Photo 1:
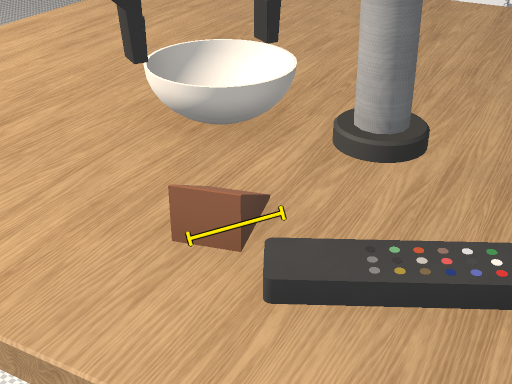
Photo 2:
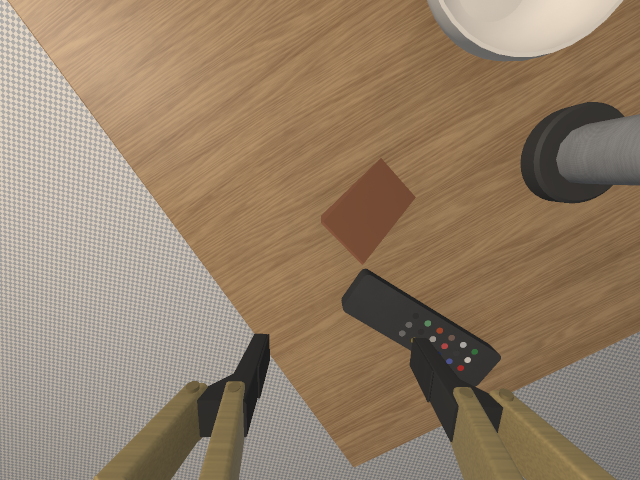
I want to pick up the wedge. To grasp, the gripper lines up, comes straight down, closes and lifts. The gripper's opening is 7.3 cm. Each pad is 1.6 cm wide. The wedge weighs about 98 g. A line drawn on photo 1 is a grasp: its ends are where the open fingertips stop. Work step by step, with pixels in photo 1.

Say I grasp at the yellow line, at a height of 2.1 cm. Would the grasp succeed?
Open fingertips: (189, 238) and (282, 212)
Way in: clear.
The fingers overlap it by 2.5 cm from their tips.
They meet a corner or a slope.
That's too steep for friction to hold.
Answer: No.
